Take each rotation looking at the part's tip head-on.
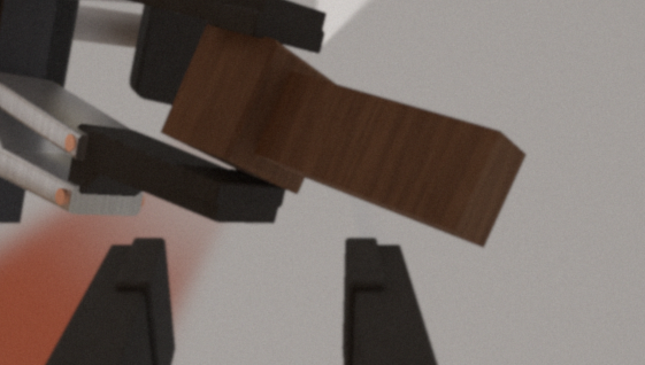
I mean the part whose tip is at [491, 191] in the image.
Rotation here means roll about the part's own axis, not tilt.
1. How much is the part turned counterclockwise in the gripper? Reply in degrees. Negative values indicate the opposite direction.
-15
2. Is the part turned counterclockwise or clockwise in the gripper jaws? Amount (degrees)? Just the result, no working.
15 degrees clockwise
